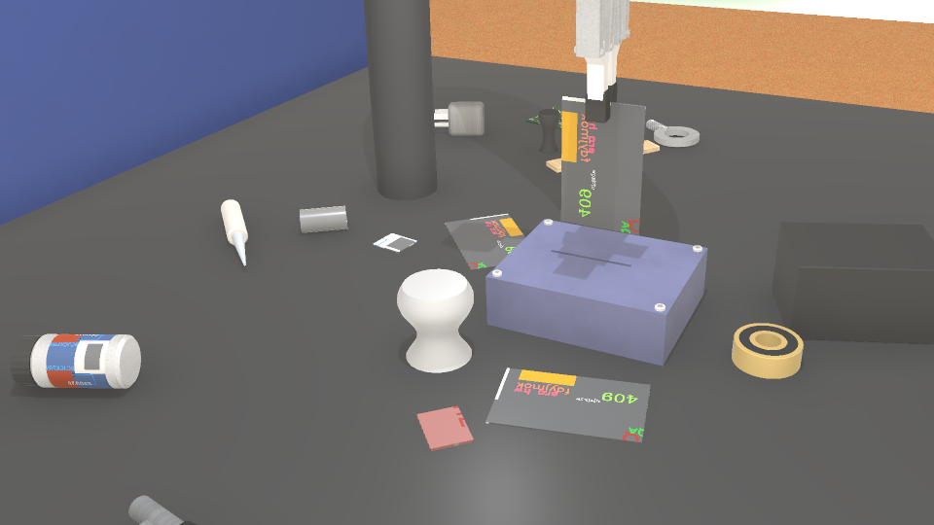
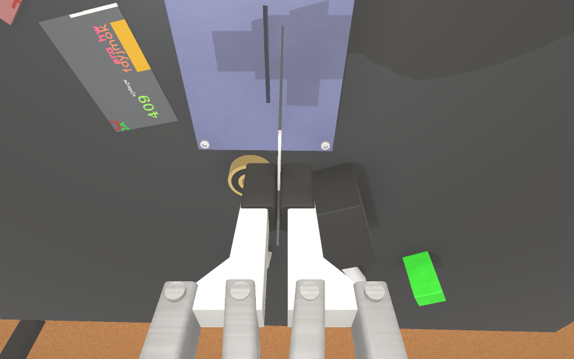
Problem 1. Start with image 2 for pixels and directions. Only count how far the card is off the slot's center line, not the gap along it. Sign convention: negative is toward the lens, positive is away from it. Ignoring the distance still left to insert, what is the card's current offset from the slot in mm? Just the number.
1.6
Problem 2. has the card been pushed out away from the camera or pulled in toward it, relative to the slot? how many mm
pushed out away from the camera, 1.6 mm
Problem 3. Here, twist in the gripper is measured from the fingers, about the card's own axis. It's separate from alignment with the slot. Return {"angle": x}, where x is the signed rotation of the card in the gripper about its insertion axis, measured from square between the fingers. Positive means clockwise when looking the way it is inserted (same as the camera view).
{"angle": 2}
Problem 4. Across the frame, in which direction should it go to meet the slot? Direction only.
left
